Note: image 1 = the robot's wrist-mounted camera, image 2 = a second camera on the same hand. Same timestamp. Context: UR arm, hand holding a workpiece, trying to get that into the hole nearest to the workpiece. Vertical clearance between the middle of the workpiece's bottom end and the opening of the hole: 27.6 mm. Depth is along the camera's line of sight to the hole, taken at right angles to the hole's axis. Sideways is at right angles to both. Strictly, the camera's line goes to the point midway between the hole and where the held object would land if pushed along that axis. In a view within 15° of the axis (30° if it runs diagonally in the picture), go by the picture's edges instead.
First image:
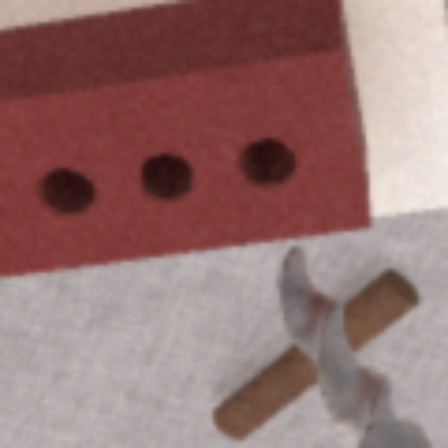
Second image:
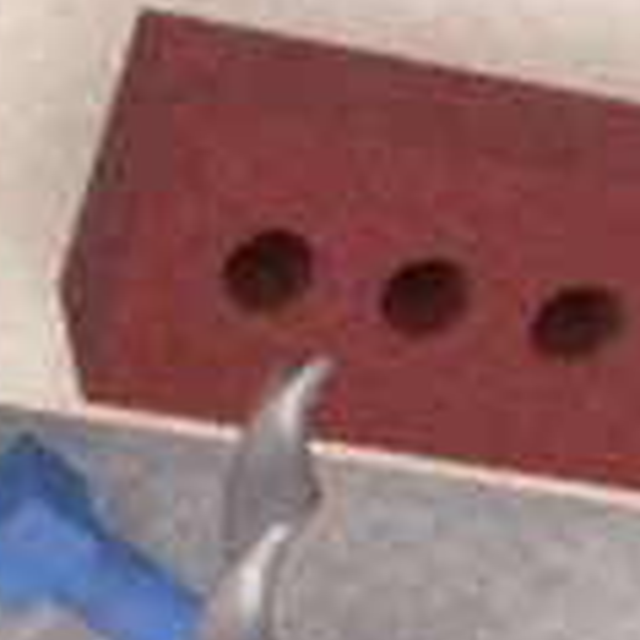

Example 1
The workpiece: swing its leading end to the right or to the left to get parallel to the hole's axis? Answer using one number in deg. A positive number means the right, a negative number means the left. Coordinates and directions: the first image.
13

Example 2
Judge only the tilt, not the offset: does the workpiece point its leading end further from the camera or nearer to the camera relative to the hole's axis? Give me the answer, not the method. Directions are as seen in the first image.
further

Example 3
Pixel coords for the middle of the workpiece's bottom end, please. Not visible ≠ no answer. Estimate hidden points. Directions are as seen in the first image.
[291, 271]

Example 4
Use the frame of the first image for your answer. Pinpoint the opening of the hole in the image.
[268, 164]

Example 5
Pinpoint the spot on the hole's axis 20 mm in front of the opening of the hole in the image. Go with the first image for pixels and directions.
[264, 233]

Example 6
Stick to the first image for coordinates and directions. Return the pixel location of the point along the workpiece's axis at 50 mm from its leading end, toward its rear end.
[385, 441]

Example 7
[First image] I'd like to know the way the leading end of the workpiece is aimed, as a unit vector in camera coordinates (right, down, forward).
[-0.24, -0.39, 0.89]

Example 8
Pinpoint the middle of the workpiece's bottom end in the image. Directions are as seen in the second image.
[296, 378]

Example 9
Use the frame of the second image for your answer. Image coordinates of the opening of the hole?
[269, 273]

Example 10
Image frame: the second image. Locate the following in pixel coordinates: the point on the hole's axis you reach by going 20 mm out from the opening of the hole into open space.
[309, 366]

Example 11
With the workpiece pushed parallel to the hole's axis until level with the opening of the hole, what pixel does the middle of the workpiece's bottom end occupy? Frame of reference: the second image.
[242, 247]

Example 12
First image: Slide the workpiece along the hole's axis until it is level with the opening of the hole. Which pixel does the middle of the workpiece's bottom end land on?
[293, 172]
